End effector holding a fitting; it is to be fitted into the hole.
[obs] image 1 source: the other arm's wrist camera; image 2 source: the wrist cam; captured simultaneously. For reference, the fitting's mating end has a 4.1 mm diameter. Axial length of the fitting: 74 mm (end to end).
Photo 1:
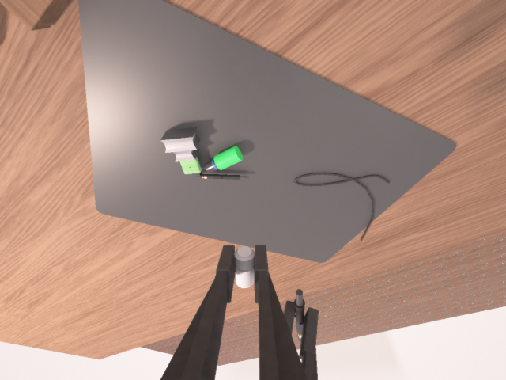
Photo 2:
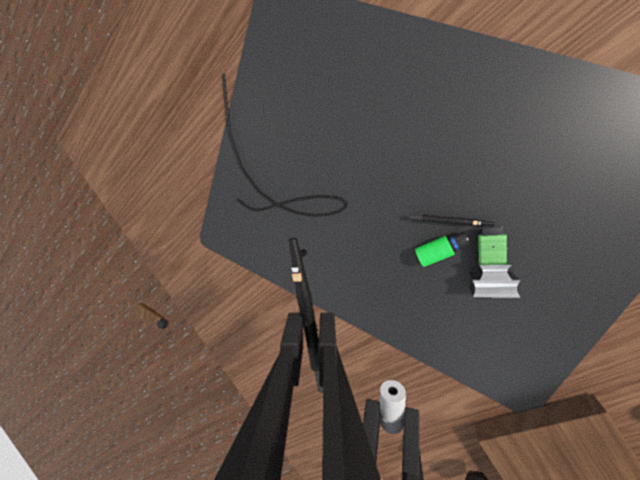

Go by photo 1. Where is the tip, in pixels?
[299, 292]
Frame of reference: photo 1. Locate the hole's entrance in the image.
[245, 280]
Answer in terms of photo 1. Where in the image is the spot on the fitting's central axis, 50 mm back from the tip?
[300, 326]
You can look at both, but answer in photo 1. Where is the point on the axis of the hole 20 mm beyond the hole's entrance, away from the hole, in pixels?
[245, 300]
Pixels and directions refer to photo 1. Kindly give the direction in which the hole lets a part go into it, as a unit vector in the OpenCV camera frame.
[0.01, -0.87, -0.49]
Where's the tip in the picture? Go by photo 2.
[322, 389]
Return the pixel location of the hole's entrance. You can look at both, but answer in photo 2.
[392, 390]
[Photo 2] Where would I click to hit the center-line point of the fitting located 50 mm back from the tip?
[303, 292]
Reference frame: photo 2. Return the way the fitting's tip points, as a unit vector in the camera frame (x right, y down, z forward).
[0.16, 0.96, 0.22]
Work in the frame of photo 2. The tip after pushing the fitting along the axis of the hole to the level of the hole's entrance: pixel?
[322, 390]
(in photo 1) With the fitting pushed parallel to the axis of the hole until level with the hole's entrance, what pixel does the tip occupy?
[299, 291]
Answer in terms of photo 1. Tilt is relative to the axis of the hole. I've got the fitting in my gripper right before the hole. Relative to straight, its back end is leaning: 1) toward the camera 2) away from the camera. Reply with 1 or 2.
2
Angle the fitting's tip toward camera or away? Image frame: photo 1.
away
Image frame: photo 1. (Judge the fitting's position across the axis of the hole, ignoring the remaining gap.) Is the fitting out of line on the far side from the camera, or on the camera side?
On the camera side, 3.5 mm.
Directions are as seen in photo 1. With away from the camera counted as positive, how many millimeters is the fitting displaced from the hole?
-3.5 mm
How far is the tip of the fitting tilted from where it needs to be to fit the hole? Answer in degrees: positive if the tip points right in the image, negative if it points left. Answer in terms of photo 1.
-7°
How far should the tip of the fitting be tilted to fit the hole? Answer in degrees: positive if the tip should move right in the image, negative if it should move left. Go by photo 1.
+7°
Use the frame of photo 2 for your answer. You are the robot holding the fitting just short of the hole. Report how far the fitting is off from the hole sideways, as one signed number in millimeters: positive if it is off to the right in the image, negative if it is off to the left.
-32.8 mm
